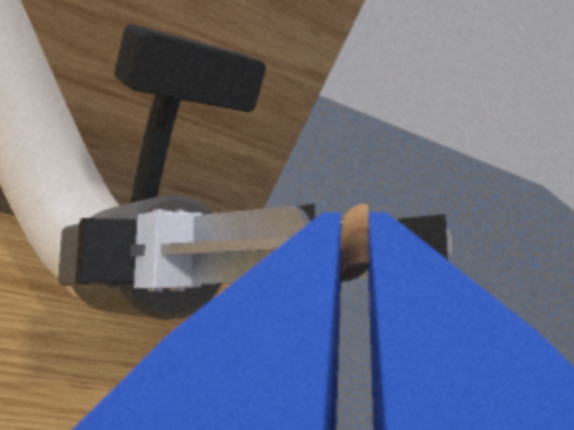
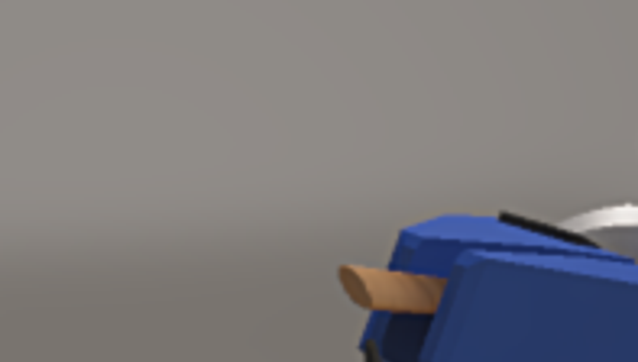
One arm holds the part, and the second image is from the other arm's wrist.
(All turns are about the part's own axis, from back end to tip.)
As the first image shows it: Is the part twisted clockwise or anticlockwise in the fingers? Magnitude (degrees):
anticlockwise, 32 degrees
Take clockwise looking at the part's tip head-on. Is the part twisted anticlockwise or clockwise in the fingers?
clockwise
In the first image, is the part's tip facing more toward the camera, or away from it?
away
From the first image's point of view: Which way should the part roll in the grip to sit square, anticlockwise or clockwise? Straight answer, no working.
clockwise
